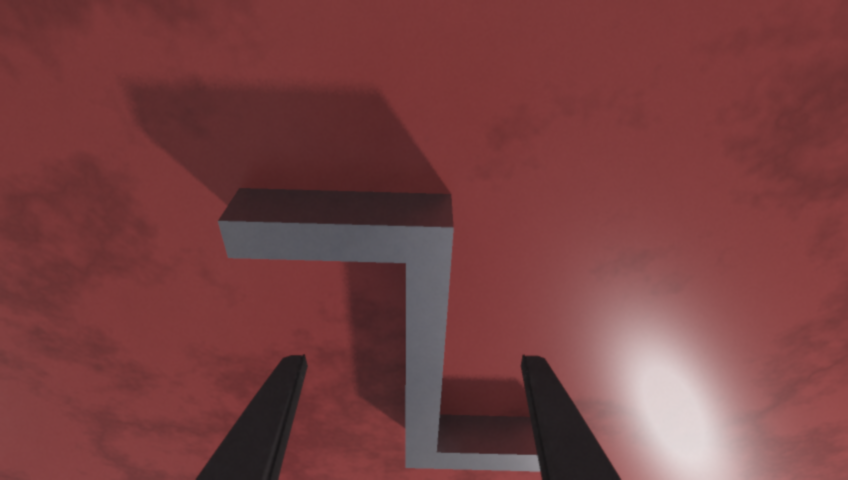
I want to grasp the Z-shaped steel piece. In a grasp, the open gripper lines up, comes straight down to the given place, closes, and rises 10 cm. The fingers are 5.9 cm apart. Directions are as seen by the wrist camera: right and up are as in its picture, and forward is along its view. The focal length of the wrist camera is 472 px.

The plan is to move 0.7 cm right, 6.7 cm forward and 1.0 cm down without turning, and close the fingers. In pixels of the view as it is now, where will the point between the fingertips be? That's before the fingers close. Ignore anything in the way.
(432, 343)

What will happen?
It's held firmly, and lifts cleanly.
